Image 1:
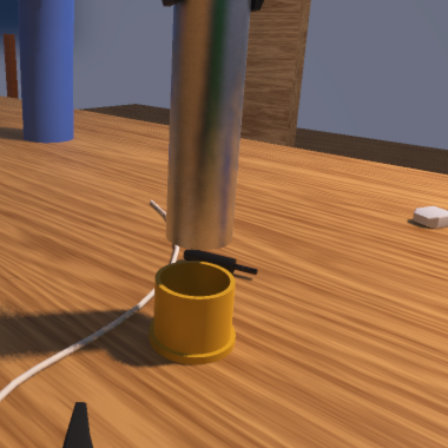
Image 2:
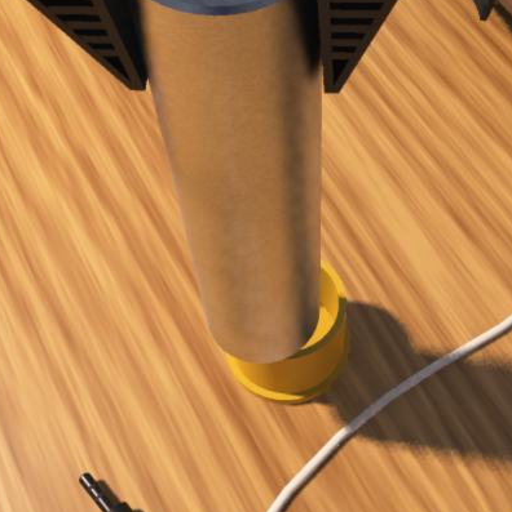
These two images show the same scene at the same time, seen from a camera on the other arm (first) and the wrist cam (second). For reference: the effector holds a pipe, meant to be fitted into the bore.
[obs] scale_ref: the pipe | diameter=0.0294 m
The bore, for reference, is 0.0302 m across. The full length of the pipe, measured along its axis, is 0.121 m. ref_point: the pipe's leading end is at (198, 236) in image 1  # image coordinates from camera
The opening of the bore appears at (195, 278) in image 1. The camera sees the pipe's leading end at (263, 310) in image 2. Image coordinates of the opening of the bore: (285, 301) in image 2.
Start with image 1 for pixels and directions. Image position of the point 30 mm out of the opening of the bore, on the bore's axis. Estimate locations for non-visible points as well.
(198, 212)
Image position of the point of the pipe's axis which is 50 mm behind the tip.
(205, 123)
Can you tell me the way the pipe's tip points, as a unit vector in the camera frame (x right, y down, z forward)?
[-0.03, 0.96, 0.29]
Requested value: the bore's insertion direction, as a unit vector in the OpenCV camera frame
[-0.03, 0.96, 0.29]
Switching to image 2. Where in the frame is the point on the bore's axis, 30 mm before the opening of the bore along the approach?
(282, 248)
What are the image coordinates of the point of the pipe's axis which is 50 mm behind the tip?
(251, 206)
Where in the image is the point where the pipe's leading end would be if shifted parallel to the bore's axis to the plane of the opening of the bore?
(266, 334)
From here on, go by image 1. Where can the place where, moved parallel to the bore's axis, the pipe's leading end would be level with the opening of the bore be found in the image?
(197, 267)
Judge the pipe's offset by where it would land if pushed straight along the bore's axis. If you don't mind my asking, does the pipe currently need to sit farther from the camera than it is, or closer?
closer
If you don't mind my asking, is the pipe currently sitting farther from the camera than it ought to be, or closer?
farther
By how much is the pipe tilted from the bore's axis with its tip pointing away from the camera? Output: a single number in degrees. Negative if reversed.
0
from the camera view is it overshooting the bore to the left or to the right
to the right
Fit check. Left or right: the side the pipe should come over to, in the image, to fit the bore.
Left
